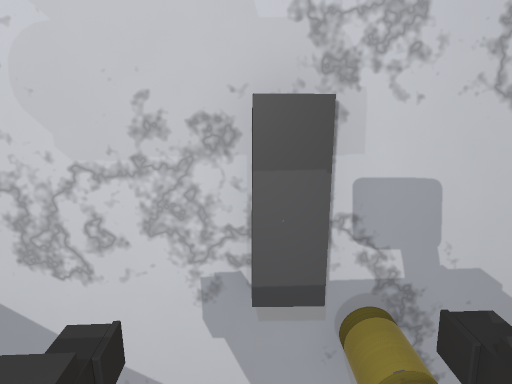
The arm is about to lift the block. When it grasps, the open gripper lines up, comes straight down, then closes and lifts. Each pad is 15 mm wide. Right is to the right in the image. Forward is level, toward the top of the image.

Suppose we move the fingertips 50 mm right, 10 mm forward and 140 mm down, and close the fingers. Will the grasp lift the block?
No
